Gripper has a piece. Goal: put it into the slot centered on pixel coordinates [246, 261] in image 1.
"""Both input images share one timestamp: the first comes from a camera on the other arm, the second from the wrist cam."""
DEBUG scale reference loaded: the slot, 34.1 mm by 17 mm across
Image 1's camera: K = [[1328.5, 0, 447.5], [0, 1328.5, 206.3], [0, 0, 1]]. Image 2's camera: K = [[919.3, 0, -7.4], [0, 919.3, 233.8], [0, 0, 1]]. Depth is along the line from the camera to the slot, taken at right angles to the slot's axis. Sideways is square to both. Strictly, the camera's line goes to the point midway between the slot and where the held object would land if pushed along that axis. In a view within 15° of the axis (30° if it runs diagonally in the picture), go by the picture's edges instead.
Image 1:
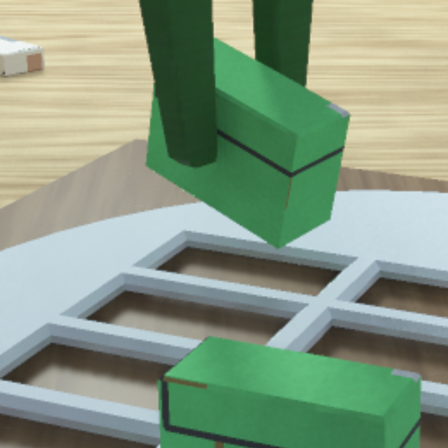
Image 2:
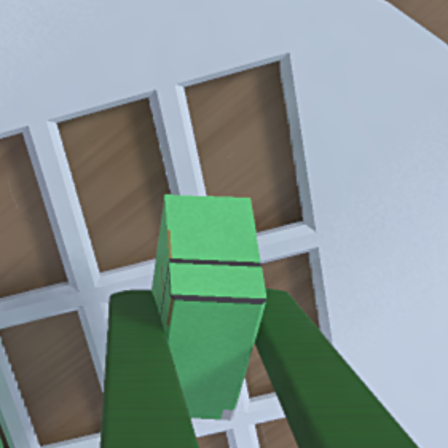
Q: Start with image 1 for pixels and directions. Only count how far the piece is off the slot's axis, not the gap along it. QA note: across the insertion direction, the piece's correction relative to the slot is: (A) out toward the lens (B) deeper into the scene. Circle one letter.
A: B
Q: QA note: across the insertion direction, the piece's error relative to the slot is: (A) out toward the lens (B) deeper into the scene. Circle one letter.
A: A
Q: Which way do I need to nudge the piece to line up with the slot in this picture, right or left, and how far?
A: Right, 1.5 mm
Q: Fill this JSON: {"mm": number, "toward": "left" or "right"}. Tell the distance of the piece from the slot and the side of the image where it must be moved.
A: {"mm": 1.5, "toward": "right"}
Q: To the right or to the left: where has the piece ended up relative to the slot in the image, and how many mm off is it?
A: To the left, 1.5 mm
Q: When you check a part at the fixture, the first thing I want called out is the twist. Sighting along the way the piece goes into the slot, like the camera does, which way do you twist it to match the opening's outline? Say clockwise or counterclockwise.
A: counterclockwise
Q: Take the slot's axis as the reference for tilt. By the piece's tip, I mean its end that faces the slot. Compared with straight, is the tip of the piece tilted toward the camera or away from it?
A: The tip is tilted 14.8° away from the camera.
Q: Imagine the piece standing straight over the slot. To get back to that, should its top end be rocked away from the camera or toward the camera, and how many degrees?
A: Away from the camera, 14.8 degrees.
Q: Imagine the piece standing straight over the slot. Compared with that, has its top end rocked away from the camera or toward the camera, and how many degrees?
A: Toward the camera, 14.8 degrees.
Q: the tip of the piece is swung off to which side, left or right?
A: left
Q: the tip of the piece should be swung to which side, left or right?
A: right
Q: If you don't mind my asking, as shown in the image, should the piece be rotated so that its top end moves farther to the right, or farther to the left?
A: Its top end should move 7.8° farther to the left.
